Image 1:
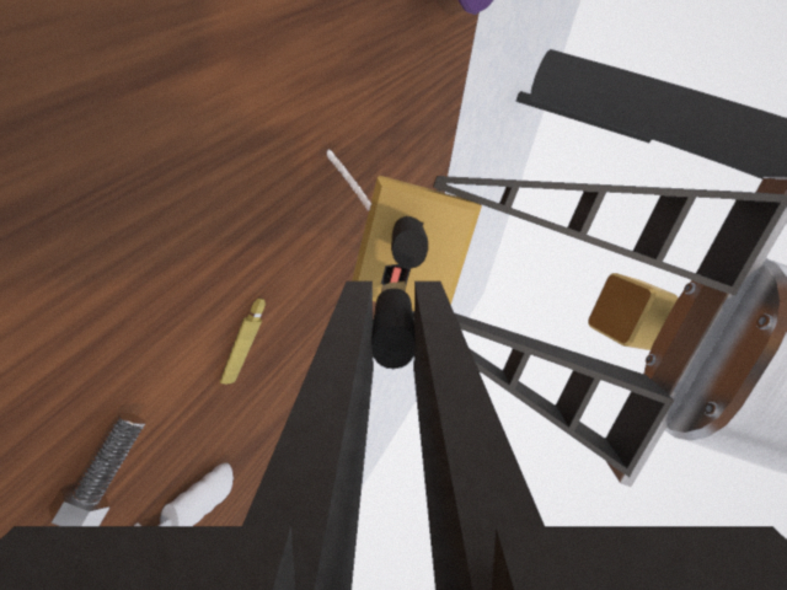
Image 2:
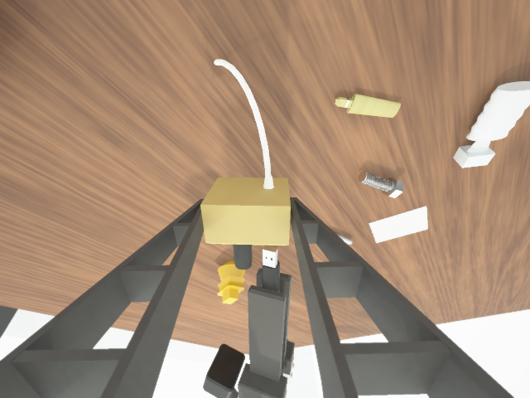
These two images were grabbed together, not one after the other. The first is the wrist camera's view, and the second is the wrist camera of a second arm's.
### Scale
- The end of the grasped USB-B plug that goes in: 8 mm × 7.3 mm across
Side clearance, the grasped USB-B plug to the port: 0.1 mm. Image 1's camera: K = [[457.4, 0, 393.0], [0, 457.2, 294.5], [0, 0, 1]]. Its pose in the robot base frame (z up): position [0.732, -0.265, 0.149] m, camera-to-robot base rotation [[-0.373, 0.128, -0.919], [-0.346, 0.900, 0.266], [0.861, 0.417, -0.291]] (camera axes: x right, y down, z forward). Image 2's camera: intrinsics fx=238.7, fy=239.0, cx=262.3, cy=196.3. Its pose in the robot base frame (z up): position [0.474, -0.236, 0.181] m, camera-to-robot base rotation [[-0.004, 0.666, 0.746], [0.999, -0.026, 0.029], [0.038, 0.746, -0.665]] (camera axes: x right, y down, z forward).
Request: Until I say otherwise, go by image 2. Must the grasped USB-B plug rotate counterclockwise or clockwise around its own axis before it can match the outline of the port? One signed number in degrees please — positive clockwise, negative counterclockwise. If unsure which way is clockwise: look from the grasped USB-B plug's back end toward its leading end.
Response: 18
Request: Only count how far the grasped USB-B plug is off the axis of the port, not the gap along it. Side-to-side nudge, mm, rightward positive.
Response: -1.4 mm
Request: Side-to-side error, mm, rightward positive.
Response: 1.4 mm
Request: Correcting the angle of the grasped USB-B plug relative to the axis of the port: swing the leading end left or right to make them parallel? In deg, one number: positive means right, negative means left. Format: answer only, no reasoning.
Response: 0
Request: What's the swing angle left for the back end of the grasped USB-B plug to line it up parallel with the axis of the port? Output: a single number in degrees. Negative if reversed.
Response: 0
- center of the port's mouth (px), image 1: (395, 277)
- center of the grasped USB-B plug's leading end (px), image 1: (394, 294)
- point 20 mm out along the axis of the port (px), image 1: (395, 294)
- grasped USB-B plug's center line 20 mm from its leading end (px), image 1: (393, 315)
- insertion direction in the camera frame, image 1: [0.00, -0.28, 0.96]
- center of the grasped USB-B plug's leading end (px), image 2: (271, 247)
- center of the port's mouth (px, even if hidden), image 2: (268, 224)
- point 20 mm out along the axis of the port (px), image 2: (268, 252)
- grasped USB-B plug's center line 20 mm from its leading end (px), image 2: (270, 272)
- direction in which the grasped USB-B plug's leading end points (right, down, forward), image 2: [-0.01, -0.90, -0.43]
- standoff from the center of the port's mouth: 16.0 mm
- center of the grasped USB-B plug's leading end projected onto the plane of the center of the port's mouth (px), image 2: (271, 224)
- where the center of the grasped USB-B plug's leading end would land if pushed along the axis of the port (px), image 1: (394, 281)
